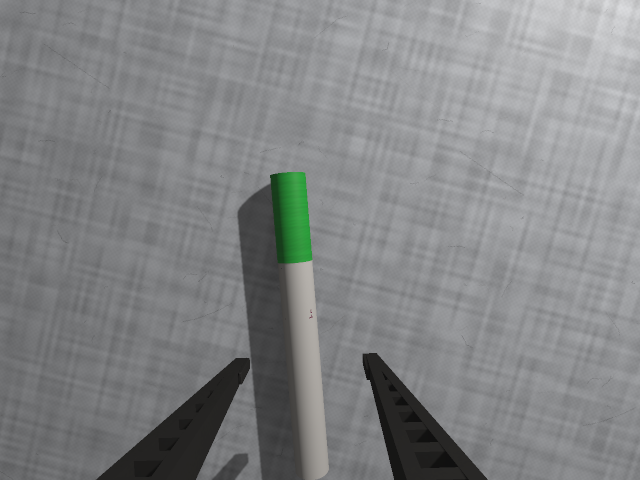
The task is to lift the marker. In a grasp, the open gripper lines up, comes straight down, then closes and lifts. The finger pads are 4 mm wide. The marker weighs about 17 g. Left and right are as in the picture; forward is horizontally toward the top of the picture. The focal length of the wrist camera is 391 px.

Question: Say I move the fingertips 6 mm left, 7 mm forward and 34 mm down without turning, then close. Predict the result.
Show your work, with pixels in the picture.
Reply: Open fingertips: [251, 320] and [343, 317]
Their height above the table: 8 mm
Way in: clear.
The fingers overlap it by 8 mm from their tips.
Width at the pads: 15 mm
Once gripped, the pads press on it about 5° from head-on.
Weight: about 17 g
Center of mass: [300, 324], 2 mm horizontally from the middle of where it's gripped
The pads can hold that.
Answer: It's held firmly, and lifts cleanly.

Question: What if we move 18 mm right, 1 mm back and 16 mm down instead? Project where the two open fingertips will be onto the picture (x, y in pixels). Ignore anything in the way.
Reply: [298, 351] and [400, 347]

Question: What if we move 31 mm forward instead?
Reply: [249, 281] and [363, 276]

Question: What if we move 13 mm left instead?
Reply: [215, 362] and [327, 358]

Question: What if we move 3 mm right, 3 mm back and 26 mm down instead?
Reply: [267, 349] and [363, 345]
